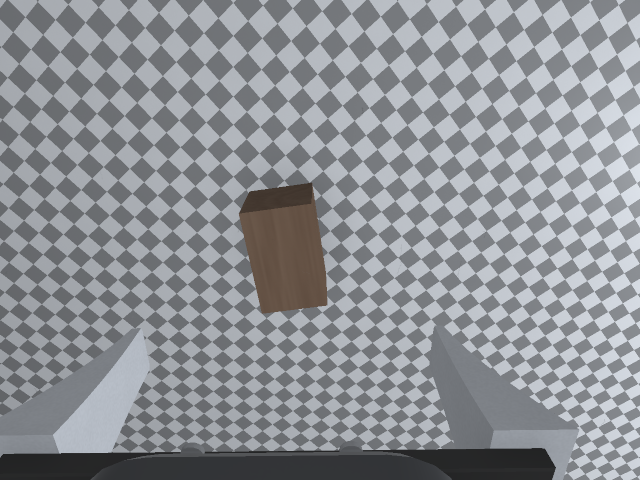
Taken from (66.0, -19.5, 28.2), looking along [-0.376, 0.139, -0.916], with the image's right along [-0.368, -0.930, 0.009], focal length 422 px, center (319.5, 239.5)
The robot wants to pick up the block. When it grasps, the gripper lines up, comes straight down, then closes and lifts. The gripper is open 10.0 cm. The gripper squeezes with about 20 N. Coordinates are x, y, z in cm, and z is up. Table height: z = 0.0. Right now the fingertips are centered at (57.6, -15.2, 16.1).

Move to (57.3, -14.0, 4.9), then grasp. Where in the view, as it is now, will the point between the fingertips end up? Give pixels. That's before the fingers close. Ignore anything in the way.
(284, 238)

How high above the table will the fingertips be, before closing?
4.9 cm

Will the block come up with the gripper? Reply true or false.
false

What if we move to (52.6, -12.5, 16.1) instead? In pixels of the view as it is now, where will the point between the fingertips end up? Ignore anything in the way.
(278, 461)

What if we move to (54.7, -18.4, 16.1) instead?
(401, 380)

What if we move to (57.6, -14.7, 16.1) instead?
(276, 349)

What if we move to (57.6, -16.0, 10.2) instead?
(311, 263)
